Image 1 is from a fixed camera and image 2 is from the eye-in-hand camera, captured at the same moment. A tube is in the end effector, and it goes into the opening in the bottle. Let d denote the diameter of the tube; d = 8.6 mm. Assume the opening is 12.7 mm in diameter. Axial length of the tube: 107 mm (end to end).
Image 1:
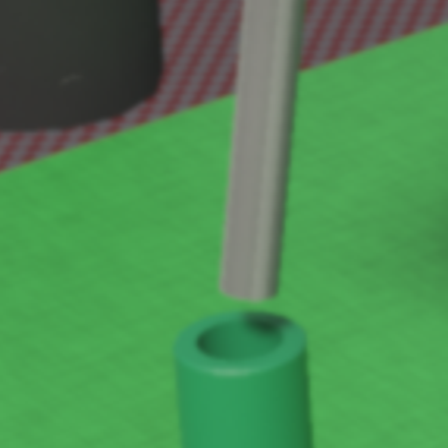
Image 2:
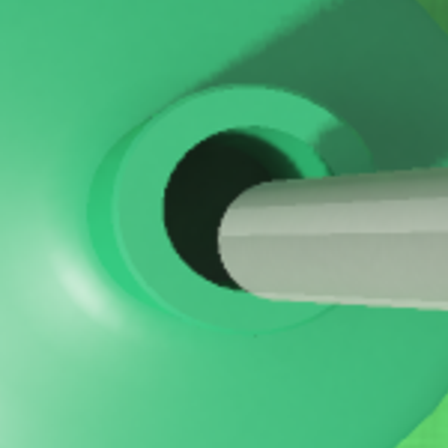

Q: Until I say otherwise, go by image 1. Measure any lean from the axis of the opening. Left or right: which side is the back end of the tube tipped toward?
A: Right
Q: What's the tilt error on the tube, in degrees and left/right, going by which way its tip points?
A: 9° left
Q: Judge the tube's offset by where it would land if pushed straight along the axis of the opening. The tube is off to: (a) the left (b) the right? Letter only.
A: b
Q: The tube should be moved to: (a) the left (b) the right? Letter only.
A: a
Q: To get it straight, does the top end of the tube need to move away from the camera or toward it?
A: Toward
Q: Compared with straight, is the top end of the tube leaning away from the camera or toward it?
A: Away
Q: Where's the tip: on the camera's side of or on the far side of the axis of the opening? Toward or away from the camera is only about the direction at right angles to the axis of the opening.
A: Camera's side
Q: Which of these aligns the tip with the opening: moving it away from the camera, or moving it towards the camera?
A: Away
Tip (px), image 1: (249,290)
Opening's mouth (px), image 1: (239,339)
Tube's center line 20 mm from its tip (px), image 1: (261,156)
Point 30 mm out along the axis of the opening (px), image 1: (225,149)
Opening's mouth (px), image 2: (254,209)
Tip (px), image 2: (281,240)
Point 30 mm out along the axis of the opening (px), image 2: (324,203)
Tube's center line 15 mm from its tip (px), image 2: (362,239)
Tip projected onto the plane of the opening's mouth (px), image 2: (263,239)
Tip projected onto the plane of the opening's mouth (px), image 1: (252,344)
